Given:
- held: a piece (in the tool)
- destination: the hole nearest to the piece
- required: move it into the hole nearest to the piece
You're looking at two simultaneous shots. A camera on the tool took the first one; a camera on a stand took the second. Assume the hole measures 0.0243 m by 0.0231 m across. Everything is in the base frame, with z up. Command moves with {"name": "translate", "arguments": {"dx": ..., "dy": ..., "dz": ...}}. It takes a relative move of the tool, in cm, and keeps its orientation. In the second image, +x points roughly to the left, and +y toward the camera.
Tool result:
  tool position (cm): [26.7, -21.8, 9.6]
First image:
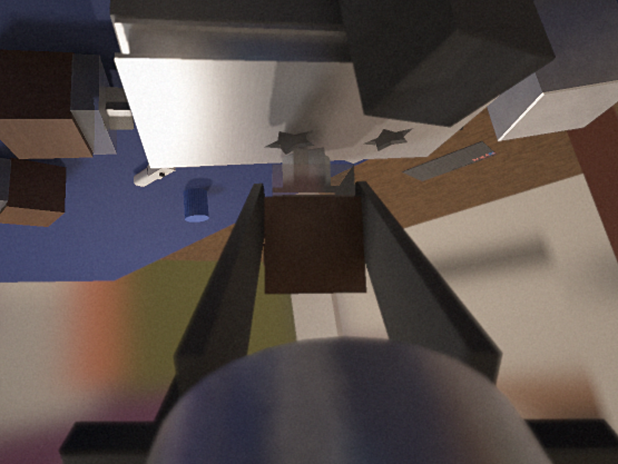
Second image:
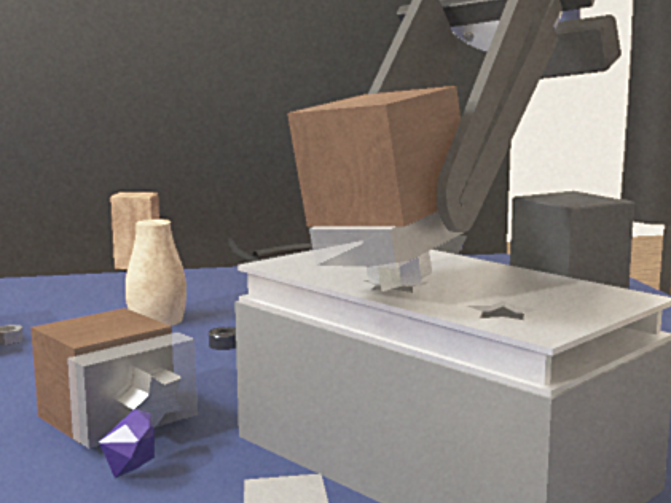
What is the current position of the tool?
[26.7, -21.8, 9.6]
